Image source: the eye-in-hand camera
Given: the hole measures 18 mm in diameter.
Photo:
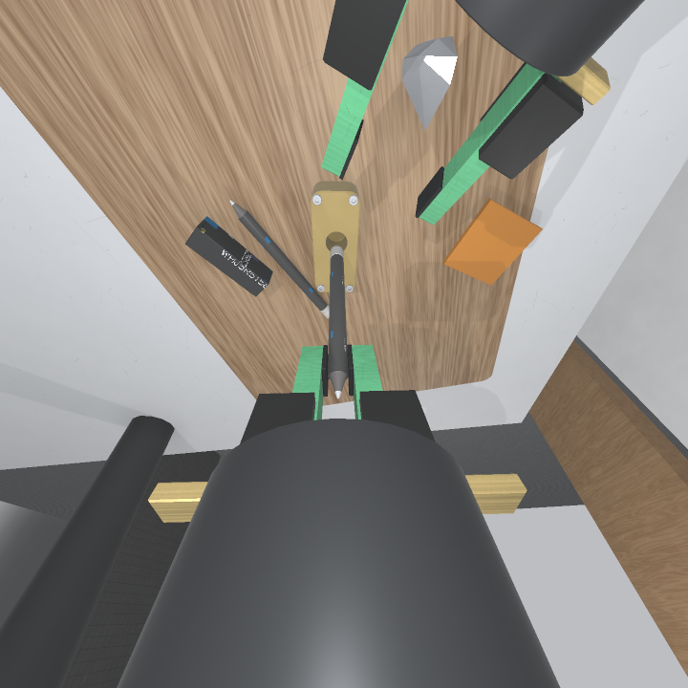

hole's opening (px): (336, 242)
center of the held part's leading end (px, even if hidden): (336, 251)
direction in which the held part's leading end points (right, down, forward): [-0.02, -0.76, 0.65]
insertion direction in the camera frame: [-0.02, -0.71, 0.71]
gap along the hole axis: 2.2 mm
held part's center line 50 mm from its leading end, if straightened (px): (337, 282)
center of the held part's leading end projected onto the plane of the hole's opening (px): (336, 250)

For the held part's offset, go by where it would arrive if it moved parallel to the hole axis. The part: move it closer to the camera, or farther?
Closer

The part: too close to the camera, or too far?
Too far

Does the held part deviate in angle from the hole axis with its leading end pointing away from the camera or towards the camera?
towards

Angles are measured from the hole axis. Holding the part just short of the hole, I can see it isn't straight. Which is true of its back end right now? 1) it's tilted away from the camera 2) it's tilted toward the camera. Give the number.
1
